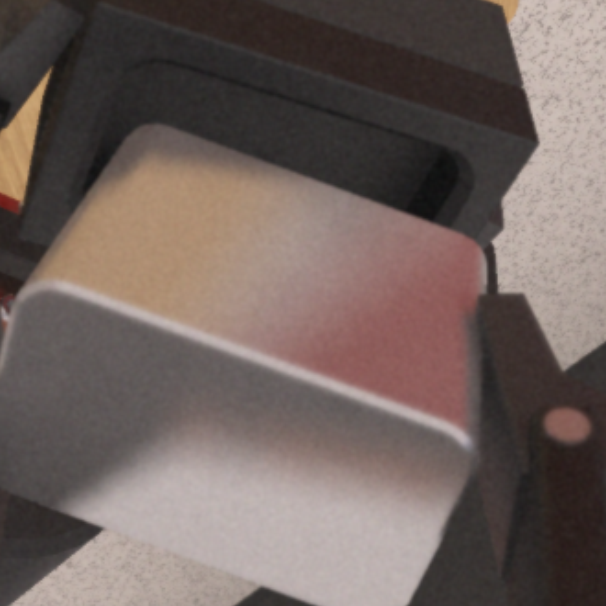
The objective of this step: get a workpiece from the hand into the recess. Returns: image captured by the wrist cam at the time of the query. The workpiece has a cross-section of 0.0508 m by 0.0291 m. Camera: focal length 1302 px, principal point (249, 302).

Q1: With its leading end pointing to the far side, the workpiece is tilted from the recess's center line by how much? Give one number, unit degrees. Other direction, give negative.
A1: 15
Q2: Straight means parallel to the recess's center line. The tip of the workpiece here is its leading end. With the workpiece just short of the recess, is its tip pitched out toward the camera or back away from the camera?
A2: Back away from the camera
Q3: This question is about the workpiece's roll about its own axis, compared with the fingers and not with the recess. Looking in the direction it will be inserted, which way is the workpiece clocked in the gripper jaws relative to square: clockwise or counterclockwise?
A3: Clockwise
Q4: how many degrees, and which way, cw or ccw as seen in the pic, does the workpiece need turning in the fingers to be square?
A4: 19° ccw
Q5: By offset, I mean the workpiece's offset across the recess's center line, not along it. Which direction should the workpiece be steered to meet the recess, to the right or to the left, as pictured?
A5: It should be steered to the left.
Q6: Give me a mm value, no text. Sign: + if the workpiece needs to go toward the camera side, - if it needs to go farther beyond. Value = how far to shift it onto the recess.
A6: -2
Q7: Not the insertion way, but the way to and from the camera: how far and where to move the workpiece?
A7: 2 mm farther from the camera
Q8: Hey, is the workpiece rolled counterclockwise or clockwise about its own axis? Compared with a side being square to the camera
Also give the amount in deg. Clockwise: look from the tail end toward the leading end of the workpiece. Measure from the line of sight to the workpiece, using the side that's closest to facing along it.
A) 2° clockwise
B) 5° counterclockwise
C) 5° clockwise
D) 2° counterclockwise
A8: A
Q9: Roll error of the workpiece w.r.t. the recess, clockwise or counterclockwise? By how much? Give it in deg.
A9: counterclockwise, 5°
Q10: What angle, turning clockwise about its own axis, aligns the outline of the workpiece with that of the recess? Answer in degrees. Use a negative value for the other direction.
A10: 5
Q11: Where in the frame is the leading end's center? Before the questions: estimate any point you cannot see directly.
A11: (281, 269)
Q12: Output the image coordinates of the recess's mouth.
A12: (270, 193)
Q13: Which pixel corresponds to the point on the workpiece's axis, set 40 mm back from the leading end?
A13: (224, 437)
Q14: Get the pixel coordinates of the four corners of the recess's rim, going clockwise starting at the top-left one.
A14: (132, 60), (474, 167), (386, 306), (72, 219)
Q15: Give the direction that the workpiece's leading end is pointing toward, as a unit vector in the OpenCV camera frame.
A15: [0.18, -0.48, 0.86]
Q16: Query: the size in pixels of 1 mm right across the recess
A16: 6.8
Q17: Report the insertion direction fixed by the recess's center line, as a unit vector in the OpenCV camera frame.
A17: [-0.01, -0.70, 0.71]
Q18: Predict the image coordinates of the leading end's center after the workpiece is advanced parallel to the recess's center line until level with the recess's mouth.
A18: (278, 183)
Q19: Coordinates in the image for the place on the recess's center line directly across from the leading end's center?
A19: (272, 280)
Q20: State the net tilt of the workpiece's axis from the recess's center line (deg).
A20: 18°
